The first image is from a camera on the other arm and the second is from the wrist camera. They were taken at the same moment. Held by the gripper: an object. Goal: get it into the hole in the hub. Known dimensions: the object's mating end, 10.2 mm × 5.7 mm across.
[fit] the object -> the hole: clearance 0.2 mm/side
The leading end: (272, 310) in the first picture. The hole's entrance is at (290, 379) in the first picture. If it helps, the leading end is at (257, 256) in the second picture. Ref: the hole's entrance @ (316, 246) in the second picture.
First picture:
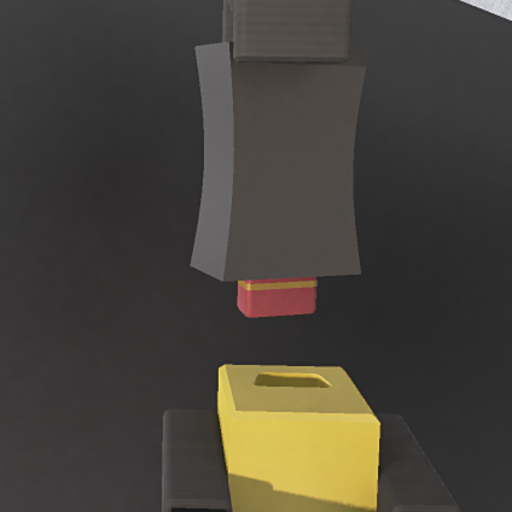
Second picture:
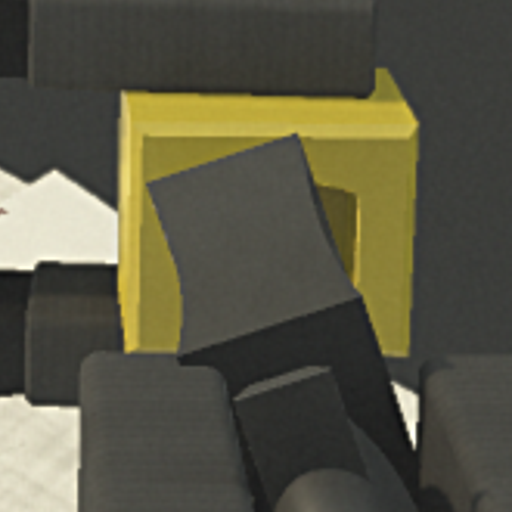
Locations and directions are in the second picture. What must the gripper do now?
Twist the object 20° clockwise, as seen from its rear end. Move the object 4 mm right and 5 mm farther from the camera. Then push it straight in.

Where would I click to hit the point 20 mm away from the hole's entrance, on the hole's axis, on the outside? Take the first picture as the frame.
(294, 239)

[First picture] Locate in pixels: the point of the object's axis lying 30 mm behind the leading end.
(279, 84)

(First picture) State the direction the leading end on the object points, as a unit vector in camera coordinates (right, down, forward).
[-0.01, 0.99, 0.11]

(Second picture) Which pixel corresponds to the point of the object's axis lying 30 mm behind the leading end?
(311, 441)

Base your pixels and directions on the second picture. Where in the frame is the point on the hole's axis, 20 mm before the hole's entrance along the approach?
(354, 352)

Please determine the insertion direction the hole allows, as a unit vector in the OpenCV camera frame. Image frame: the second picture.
[0.01, -0.18, 0.98]

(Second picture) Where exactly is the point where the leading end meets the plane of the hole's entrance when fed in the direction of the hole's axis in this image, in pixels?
(242, 202)

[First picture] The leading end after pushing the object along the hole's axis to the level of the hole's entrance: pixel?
(270, 392)

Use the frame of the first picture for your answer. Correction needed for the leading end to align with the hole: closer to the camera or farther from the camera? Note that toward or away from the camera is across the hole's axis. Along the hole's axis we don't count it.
Farther
